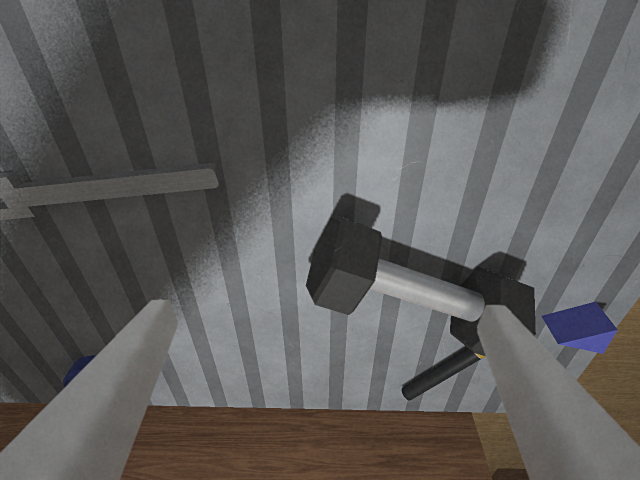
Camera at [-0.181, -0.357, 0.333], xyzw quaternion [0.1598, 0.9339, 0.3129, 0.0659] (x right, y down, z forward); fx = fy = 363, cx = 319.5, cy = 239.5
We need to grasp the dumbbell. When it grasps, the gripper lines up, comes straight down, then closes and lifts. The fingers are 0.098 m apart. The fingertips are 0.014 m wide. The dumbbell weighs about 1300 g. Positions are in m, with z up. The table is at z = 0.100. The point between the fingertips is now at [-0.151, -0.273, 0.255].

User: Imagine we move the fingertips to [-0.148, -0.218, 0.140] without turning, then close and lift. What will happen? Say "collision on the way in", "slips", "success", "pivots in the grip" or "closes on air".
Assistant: slips
